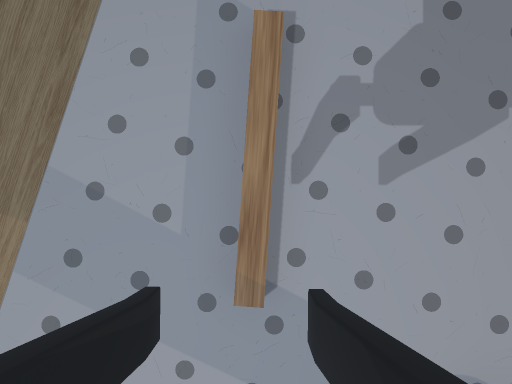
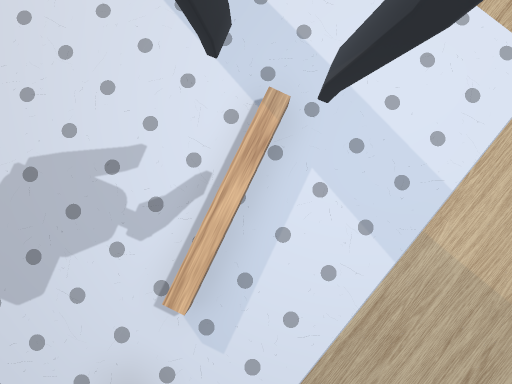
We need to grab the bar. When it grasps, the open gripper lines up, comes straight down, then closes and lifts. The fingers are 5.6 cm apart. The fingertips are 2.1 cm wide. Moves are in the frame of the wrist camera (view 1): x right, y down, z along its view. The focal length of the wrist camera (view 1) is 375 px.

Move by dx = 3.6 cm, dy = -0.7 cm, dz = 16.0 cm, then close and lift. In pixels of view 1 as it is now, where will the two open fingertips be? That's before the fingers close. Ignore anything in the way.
(256, 240) and (325, 241)

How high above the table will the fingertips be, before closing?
0.7 cm

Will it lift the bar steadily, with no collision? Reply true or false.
false

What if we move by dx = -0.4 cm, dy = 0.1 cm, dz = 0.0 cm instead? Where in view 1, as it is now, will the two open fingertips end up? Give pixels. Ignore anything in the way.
(148, 316) and (296, 318)
